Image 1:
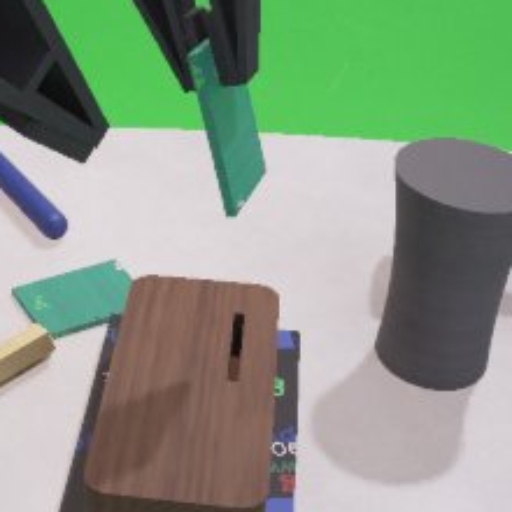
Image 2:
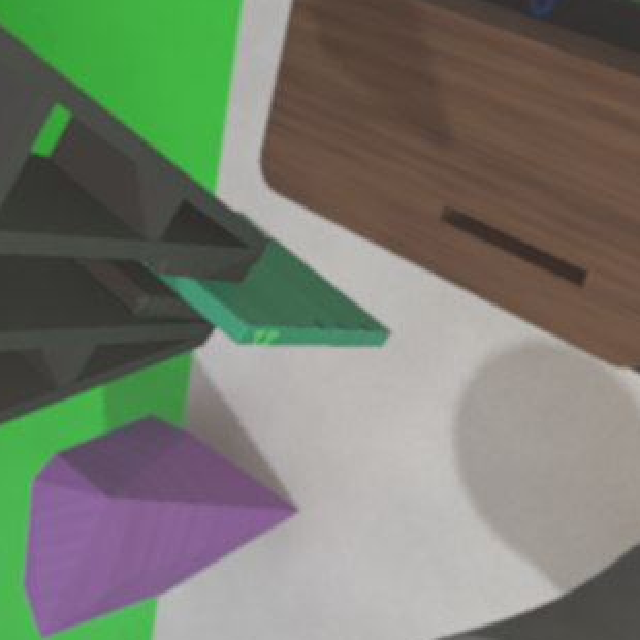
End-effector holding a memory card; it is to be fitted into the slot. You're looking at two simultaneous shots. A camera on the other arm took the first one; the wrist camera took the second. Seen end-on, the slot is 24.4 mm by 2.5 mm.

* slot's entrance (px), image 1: (236, 345)
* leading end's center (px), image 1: (247, 194)
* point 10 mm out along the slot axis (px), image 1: (239, 309)
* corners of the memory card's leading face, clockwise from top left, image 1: (257, 173), (267, 172), (236, 217), (226, 218)
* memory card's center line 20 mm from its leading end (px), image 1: (225, 98)
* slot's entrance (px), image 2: (510, 244)
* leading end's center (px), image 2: (310, 277)
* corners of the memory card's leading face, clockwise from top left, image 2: (243, 212), (393, 331), (382, 347), (234, 227)
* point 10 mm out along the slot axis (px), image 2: (468, 253)
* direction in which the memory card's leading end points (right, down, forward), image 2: [0.47, 0.00, 0.88]
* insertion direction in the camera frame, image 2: [0.68, -0.18, 0.71]
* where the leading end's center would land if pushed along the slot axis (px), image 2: (501, 240)
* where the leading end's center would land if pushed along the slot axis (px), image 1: (235, 350)
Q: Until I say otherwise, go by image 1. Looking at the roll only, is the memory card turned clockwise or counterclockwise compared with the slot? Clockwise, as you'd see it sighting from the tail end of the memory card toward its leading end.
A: clockwise
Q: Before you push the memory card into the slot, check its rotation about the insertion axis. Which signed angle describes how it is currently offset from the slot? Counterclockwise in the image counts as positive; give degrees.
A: -12.0°
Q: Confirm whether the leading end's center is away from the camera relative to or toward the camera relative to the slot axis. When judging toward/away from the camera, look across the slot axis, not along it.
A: toward
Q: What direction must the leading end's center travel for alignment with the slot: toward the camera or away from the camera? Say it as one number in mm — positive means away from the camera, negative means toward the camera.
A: +1.6
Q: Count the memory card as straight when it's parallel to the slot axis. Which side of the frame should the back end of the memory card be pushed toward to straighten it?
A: Right
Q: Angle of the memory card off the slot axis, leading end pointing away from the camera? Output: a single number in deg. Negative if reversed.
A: -9.8
